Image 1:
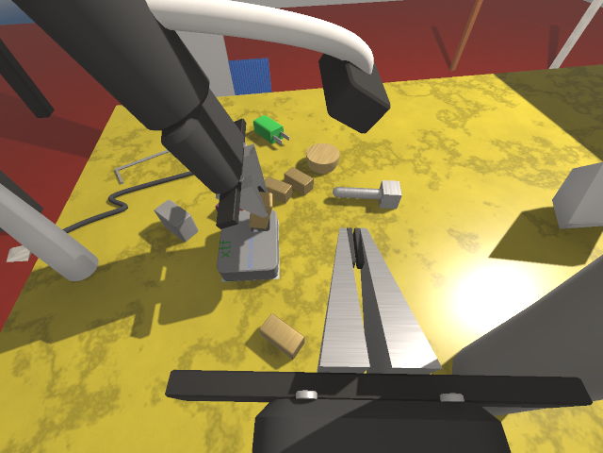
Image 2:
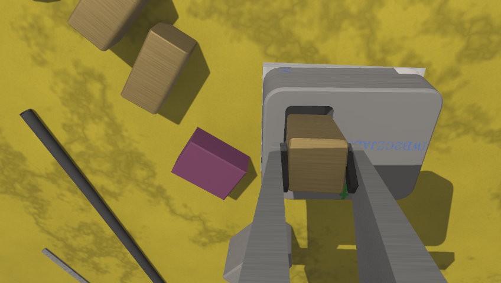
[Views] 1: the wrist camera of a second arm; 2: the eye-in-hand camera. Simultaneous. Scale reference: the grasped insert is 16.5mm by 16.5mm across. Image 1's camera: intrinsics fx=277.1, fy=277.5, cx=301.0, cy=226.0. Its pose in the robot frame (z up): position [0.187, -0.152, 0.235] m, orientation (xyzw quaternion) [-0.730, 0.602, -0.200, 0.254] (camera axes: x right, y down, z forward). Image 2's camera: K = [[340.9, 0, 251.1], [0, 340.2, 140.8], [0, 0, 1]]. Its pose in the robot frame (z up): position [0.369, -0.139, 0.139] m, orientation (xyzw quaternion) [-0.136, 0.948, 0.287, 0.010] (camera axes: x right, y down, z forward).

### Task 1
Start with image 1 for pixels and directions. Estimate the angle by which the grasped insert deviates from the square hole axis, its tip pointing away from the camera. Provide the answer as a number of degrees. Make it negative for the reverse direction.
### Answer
0
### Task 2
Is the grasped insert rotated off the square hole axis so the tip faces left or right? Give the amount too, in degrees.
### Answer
left, 16°
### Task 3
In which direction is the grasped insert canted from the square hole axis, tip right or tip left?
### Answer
left
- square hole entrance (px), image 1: (260, 223)
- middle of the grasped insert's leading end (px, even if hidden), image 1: (258, 221)
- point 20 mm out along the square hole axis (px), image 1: (257, 211)
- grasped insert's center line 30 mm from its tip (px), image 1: (263, 200)
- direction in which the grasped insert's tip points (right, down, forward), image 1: [-0.26, 0.59, 0.76]
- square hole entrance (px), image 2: (307, 126)
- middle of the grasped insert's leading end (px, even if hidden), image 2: (308, 135)
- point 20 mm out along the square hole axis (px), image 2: (315, 157)
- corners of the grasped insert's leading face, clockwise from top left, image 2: (288, 114), (331, 116), (327, 156), (286, 154)
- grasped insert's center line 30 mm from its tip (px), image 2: (316, 163)
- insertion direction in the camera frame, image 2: [0.02, -0.54, 0.84]
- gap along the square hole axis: 3.8 mm
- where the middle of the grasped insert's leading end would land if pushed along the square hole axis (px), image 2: (307, 130)
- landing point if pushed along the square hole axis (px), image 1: (258, 223)
